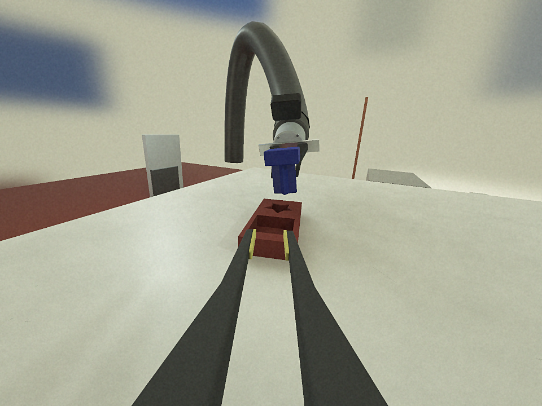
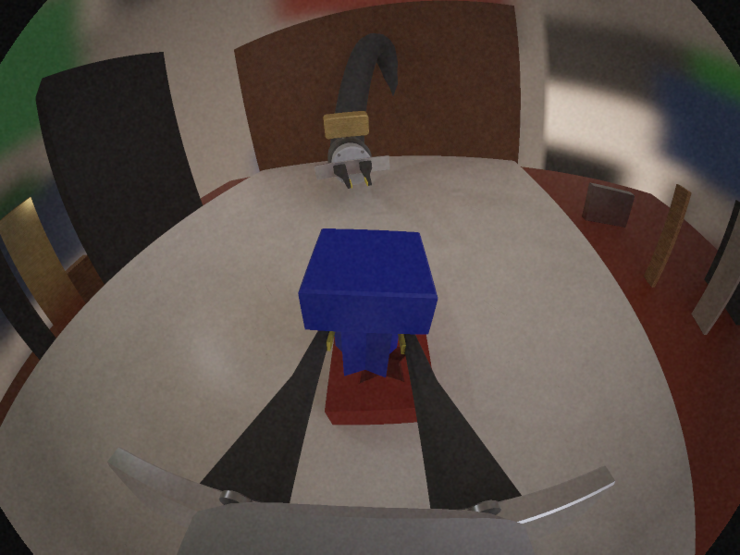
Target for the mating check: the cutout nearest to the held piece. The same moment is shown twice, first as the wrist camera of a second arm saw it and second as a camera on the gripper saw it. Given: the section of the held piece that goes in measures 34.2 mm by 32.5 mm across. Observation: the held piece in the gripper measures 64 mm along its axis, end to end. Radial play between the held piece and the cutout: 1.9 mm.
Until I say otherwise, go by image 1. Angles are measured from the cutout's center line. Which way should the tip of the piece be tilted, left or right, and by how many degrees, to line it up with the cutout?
Left, 8 degrees

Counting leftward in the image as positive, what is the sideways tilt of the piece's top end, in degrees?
8°

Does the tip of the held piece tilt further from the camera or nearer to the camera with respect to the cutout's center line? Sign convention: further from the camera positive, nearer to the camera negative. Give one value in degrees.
-1

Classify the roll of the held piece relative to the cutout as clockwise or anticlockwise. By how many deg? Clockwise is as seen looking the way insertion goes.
0°

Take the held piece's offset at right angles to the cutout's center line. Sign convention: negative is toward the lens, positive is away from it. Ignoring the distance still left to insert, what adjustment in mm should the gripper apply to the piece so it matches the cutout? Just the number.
-12.3

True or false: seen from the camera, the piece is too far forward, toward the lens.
False
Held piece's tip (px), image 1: (285, 192)
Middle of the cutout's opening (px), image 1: (279, 207)
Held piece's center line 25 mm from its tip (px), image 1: (284, 175)
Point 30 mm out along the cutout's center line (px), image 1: (280, 187)
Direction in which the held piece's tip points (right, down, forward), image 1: [0.09, 0.95, 0.29]
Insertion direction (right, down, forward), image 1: [-0.05, 0.95, 0.32]
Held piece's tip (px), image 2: (365, 355)
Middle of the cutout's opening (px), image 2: (380, 357)
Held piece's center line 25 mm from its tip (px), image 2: (366, 324)
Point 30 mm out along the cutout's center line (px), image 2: (376, 325)
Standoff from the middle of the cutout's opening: 20.5 mm
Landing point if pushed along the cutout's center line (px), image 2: (369, 375)
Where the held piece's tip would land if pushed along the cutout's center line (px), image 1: (284, 205)
